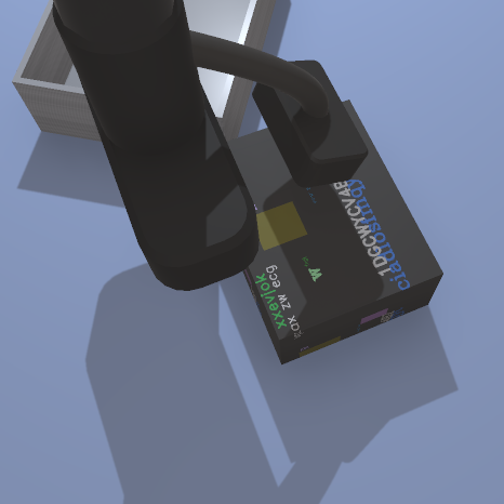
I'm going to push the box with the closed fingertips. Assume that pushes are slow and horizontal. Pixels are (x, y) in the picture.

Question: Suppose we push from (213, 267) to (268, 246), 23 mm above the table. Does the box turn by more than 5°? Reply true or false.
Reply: false
